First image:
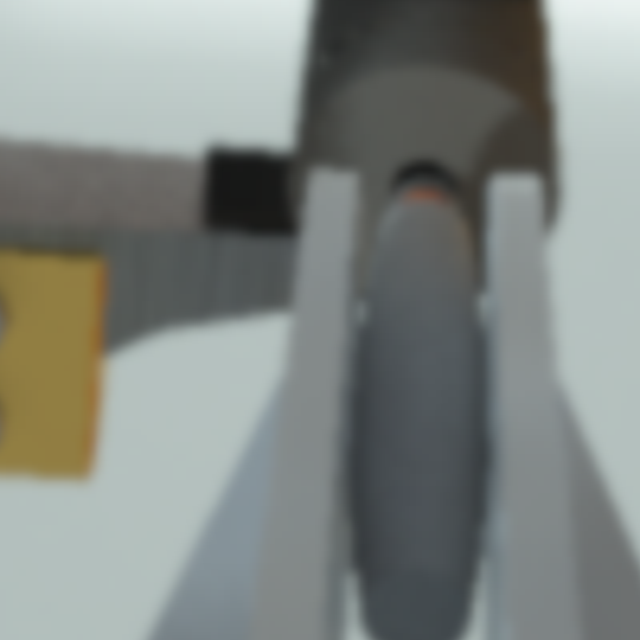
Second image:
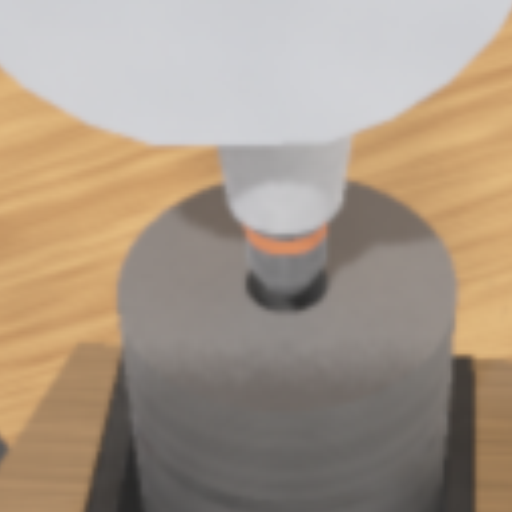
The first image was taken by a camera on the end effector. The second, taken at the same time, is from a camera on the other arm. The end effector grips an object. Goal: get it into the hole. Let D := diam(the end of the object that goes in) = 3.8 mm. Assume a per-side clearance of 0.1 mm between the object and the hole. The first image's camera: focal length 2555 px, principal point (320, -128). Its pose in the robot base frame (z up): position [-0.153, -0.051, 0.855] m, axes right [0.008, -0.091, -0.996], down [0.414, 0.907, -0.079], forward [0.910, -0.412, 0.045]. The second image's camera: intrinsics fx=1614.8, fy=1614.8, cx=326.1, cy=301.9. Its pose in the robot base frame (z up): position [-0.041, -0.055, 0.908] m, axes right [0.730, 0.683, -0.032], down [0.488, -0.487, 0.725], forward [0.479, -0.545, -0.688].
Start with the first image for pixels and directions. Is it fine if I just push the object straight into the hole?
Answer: Yes. It's lined up and straight, so guide it straight in.
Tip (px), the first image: (424, 190)
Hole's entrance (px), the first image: (424, 189)
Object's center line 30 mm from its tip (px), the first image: (418, 497)
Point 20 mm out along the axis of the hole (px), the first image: (420, 378)
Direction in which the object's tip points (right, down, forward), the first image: [0.05, -0.38, 0.92]
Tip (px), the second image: (286, 280)
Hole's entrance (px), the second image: (287, 283)
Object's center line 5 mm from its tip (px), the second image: (285, 202)
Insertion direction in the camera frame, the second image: [0.00, 0.71, 0.71]
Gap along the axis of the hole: 0.2 mm
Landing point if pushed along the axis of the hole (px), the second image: (287, 283)
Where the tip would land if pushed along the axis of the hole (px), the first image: (424, 189)
